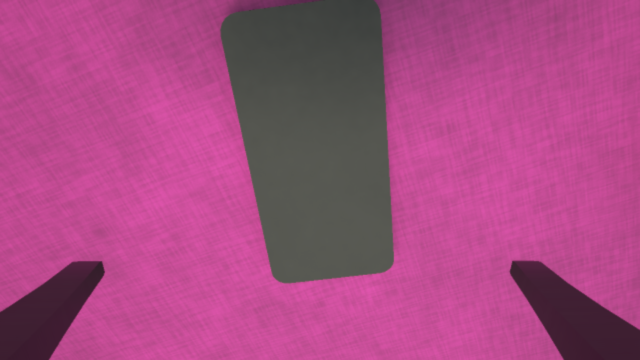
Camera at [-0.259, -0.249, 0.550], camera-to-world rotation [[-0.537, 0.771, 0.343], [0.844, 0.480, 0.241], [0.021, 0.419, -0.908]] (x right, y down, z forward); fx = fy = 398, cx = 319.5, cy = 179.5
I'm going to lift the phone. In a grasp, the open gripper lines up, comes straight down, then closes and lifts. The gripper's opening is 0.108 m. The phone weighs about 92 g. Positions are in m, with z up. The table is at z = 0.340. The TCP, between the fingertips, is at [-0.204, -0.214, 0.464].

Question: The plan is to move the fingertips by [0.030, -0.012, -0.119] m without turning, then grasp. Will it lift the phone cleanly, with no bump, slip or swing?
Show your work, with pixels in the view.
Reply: Open fingertips: [165, 162] and [360, 163]
Their height above the table: 0.005 m
Way in: a finger hits the phone at [371, 163].
Answer: No.

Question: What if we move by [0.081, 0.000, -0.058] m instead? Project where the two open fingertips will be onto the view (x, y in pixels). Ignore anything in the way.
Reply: [102, 310] and [334, 309]

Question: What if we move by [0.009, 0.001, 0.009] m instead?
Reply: [79, 315] and [505, 313]
